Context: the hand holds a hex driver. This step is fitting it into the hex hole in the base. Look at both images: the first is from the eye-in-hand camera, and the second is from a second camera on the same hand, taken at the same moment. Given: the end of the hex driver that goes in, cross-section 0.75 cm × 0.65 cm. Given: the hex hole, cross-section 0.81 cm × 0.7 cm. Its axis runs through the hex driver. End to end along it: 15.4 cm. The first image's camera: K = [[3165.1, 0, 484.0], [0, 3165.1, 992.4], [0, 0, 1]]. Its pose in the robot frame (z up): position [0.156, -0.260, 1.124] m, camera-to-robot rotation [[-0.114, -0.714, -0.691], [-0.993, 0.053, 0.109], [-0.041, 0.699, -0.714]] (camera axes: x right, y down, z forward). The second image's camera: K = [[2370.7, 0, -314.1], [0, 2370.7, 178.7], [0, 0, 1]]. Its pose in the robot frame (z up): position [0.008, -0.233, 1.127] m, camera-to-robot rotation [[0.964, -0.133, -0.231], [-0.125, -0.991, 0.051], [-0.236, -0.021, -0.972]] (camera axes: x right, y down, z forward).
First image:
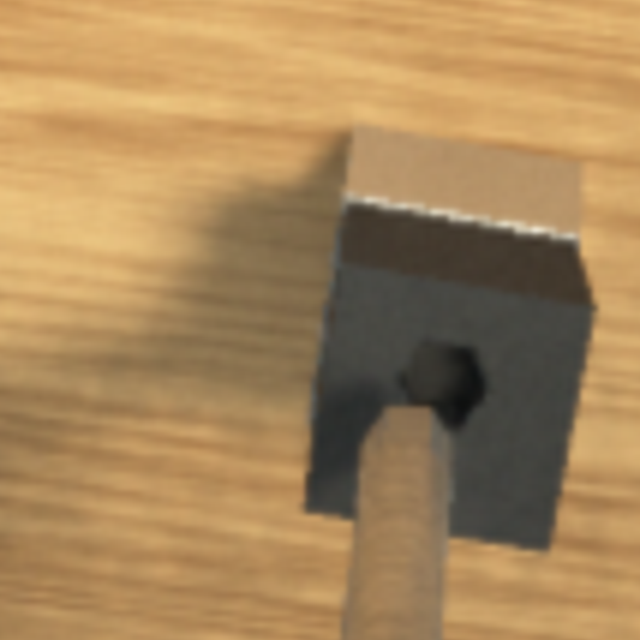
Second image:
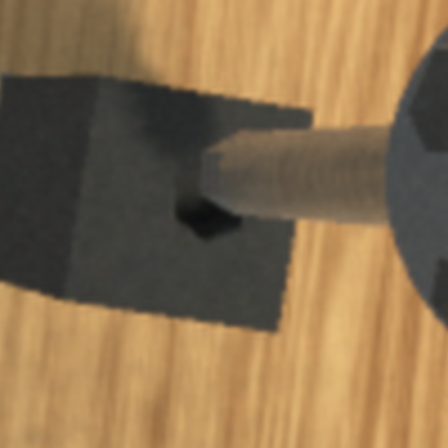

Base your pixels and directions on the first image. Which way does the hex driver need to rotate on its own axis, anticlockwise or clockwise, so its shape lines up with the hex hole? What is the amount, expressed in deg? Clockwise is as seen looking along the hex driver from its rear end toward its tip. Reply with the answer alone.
8.3° clockwise

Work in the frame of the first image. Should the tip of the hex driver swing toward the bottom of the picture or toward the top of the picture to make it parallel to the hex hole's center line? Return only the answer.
Down

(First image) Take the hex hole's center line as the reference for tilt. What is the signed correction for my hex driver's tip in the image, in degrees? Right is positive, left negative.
-2.1°

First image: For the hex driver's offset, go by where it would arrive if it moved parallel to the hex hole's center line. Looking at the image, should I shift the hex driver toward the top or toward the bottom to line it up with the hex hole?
Shift it toward the top of the image.

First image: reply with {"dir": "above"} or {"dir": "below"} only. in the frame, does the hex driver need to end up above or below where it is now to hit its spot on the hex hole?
{"dir": "above"}
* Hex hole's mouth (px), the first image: [443, 385]
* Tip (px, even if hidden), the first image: [408, 442]
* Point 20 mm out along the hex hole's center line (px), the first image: [446, 438]
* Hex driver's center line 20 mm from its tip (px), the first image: [400, 532]
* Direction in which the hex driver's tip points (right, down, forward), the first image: [0.01, -0.51, 0.86]
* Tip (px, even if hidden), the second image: [234, 173]
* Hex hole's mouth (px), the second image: [211, 200]
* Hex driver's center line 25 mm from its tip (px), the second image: [306, 174]
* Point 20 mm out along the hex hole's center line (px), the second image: [290, 210]
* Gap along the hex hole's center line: 12 mm
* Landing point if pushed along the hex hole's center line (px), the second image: [190, 169]
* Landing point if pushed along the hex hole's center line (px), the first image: [408, 410]

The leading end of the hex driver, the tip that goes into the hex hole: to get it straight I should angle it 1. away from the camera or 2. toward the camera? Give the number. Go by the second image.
2

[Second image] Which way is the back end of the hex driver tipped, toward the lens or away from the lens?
Toward the lens
